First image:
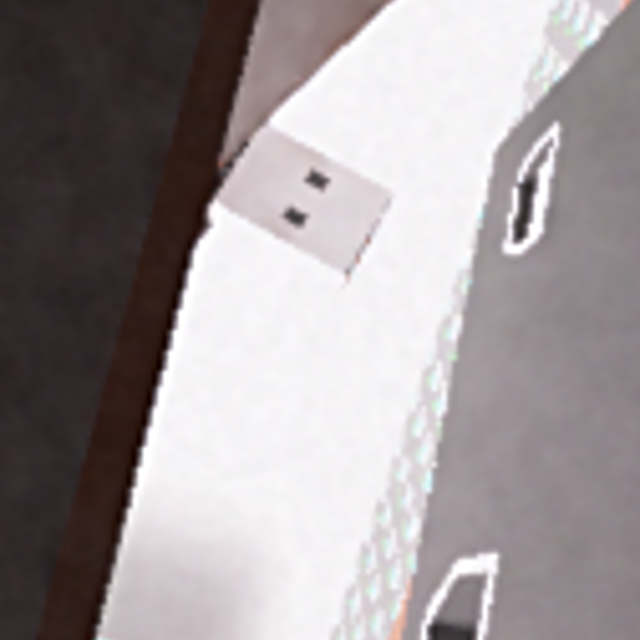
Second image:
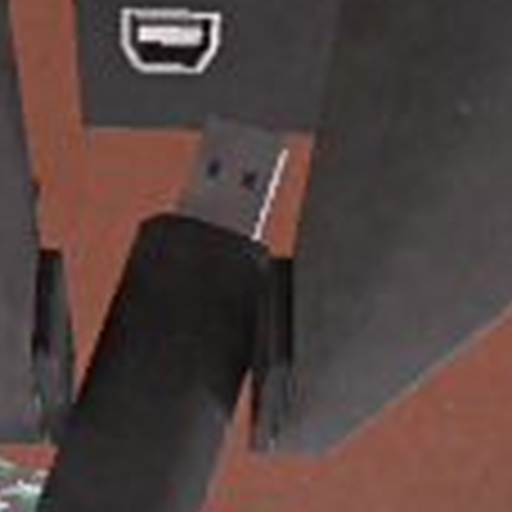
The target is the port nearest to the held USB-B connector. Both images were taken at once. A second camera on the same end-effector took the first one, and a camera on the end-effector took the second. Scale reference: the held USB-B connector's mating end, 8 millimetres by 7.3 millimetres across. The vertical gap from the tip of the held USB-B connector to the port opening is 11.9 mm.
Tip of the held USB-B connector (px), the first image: (365, 249)
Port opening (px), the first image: (530, 195)
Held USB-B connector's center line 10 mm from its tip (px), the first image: (254, 188)
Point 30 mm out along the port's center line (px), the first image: (169, 100)
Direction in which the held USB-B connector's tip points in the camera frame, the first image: [0.84, 0.48, -0.24]
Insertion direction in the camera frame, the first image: [0.96, 0.26, -0.07]
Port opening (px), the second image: (169, 41)
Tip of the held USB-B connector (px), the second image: (246, 142)
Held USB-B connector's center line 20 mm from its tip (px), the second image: (184, 322)
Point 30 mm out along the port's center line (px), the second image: (160, 303)
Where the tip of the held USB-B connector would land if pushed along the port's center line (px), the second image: (247, 43)
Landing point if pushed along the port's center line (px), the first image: (514, 289)

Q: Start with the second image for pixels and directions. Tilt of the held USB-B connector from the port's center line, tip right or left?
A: Right

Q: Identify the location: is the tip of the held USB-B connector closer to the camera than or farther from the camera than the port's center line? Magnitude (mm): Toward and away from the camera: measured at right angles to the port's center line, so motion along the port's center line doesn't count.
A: 0.2 mm farther

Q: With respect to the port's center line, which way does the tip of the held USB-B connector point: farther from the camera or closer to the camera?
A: Closer

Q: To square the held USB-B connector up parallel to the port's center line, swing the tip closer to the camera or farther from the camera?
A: Farther

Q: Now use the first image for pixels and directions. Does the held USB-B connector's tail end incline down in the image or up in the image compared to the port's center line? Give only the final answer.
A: Up

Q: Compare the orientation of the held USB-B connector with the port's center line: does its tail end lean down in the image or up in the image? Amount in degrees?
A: 13.7 degrees up
